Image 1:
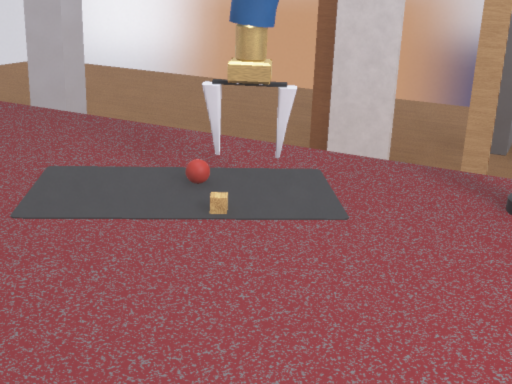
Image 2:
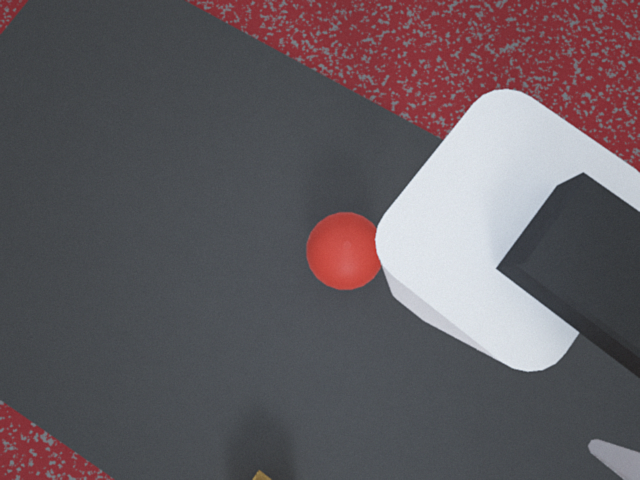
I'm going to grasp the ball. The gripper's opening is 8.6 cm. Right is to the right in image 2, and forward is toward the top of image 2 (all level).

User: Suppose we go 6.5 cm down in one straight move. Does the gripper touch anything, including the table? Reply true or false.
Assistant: true
